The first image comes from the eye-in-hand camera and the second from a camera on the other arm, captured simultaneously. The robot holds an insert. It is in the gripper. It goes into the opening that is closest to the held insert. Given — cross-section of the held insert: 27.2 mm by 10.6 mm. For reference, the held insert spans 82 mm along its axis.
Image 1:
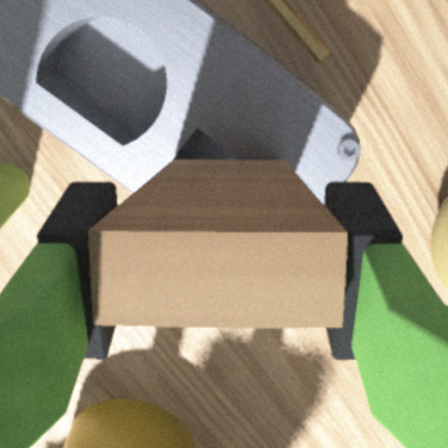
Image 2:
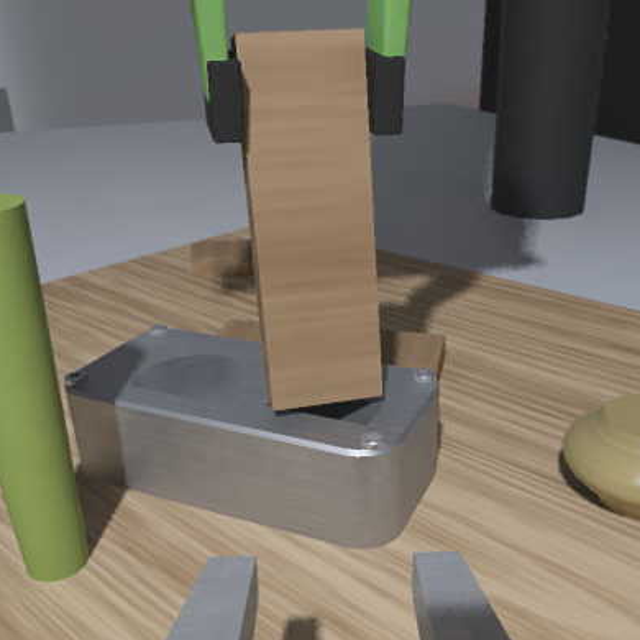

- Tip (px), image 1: [228, 181]
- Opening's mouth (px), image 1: [228, 178]
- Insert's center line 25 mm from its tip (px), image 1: [226, 197]
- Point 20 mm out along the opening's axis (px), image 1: [228, 204]
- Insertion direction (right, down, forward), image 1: [0.01, -0.34, 0.94]
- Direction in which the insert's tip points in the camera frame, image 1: [0.02, -0.19, 0.98]
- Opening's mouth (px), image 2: [324, 405]
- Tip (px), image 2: [324, 396]
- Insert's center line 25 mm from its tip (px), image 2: [316, 297]
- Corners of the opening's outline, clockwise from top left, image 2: [265, 405], [285, 386], [383, 405], [367, 425]
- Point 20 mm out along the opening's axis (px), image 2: [321, 331]
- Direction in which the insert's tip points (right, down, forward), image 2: [0.06, 0.94, 0.32]
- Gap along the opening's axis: 0.0025 m
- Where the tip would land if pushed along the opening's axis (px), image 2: [324, 405]
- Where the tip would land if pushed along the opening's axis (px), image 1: [228, 178]

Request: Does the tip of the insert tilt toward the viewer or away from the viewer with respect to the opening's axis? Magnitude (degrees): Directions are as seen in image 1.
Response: 9 degrees away

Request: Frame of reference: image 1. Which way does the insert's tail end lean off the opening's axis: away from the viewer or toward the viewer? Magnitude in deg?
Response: 9 degrees toward

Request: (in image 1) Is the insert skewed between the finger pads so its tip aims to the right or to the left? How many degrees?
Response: 1 degree right

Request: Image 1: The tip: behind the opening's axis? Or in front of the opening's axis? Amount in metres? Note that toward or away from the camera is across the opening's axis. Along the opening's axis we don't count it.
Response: 0.0000 m

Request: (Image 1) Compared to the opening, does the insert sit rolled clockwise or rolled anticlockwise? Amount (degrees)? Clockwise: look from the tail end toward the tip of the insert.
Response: 38 degrees anticlockwise

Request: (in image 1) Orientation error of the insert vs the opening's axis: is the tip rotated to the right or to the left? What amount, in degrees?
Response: 1 degree right

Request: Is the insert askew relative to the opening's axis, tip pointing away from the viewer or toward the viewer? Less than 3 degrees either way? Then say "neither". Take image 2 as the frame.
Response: Toward

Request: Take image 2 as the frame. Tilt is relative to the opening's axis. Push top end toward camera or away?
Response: toward
